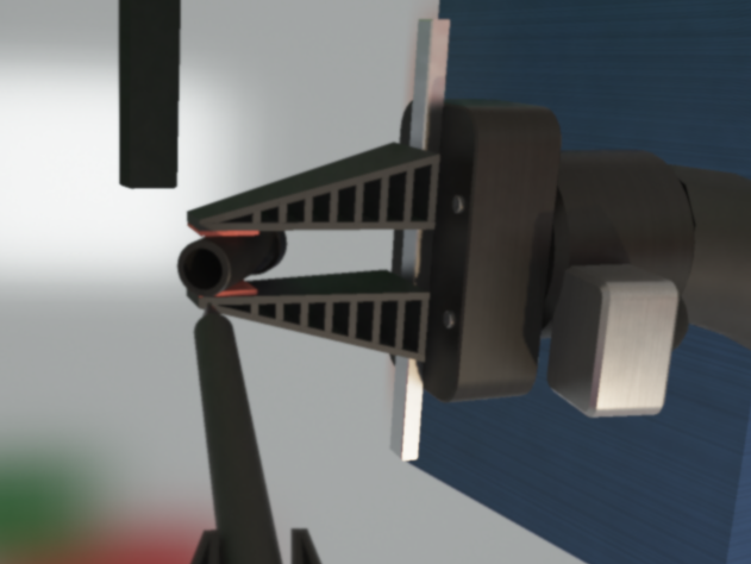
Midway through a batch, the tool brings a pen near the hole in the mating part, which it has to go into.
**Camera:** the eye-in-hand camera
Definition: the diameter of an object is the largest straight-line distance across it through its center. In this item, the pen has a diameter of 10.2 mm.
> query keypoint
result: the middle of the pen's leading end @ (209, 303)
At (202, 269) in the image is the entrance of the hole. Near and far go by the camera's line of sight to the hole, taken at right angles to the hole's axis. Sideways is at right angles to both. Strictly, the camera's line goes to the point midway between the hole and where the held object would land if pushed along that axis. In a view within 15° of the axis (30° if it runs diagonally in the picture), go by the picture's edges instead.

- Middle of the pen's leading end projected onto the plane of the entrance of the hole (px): (211, 302)

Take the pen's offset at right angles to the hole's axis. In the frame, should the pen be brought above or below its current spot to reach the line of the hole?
Above

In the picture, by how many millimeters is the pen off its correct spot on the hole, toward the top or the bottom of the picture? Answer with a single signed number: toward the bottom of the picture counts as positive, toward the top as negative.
+9.1 mm
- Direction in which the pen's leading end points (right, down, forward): [-0.13, -0.39, 0.91]
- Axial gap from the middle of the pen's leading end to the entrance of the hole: 1.8 mm

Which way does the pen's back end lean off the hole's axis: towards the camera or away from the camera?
Towards

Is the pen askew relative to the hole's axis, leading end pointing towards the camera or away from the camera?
Away
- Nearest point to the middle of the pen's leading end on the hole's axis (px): (200, 270)

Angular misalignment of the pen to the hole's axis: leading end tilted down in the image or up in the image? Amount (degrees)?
Up, 19.0 degrees

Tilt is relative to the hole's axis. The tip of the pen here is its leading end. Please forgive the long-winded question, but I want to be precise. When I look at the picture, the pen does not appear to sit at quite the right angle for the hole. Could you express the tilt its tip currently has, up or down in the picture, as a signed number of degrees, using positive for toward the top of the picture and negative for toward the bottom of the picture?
+19.0°
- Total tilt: 27.3 degrees
